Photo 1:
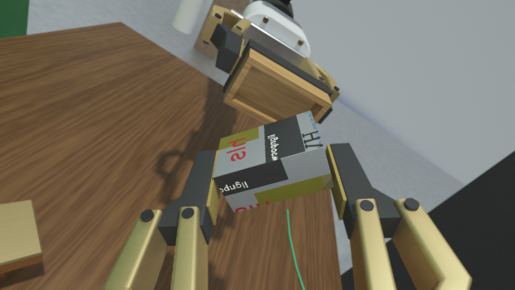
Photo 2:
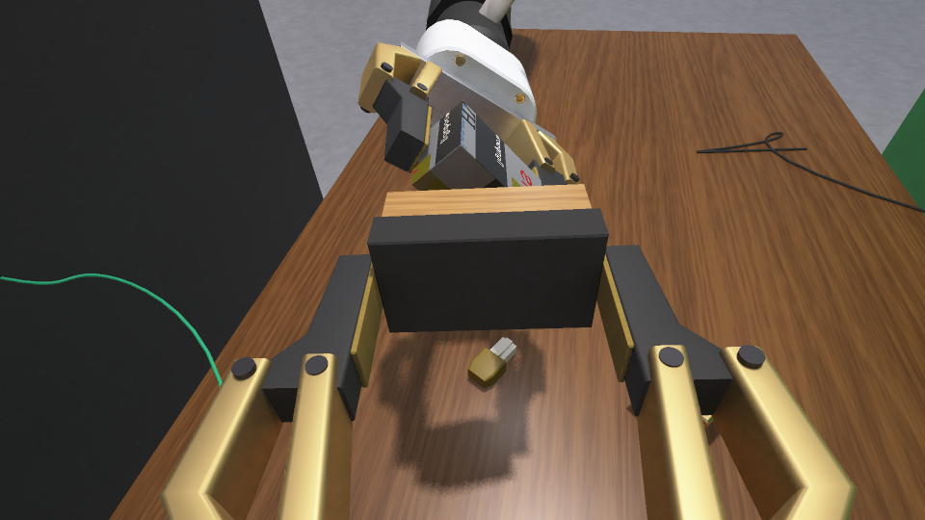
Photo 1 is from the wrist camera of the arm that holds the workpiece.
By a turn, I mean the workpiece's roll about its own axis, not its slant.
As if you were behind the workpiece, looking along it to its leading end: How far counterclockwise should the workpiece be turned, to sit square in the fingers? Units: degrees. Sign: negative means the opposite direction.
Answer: -15

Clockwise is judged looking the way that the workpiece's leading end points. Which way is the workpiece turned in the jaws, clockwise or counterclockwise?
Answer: Counterclockwise
